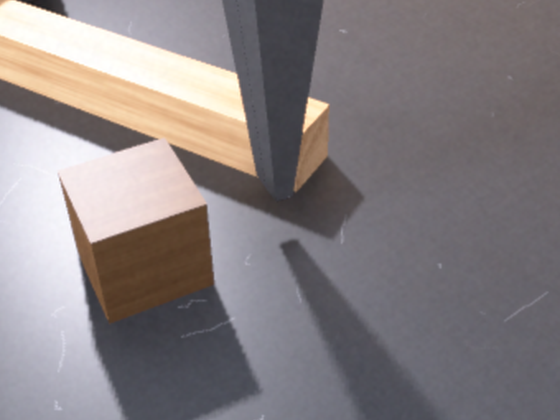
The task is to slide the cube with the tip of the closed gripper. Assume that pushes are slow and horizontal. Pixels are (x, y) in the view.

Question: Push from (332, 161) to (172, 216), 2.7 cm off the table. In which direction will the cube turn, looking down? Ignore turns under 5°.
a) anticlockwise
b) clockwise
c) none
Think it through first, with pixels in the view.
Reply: In the view, it goes mostly left.
The center of mass is at (137, 228). Projected to the push's height, it's at (132, 200).
The push's line passes below the center of mass.
Pushing left, below the center of mass, turns it clockwise.
Answer: b
